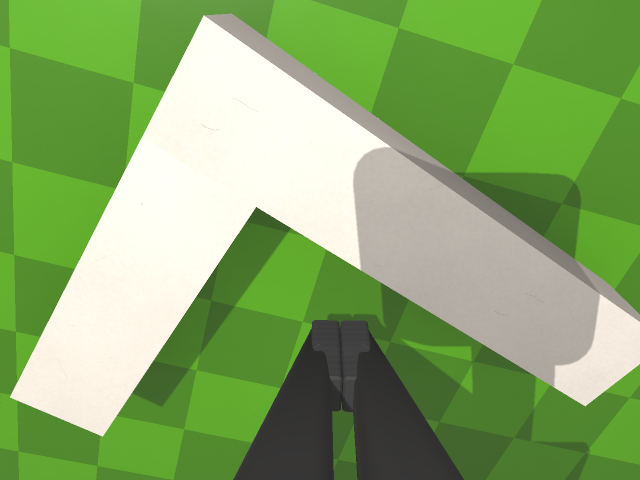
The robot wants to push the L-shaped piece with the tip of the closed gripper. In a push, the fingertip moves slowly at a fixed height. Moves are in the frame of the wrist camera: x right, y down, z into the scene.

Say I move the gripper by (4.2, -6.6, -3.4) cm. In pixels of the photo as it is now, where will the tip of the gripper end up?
(579, 10)

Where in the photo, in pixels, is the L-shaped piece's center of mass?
(304, 248)

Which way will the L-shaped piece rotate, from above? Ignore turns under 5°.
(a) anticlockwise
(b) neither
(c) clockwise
a

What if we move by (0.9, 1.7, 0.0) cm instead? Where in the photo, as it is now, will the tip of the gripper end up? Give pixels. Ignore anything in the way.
(374, 401)

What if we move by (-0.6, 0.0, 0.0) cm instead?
(314, 335)

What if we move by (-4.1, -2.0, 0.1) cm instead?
(177, 257)
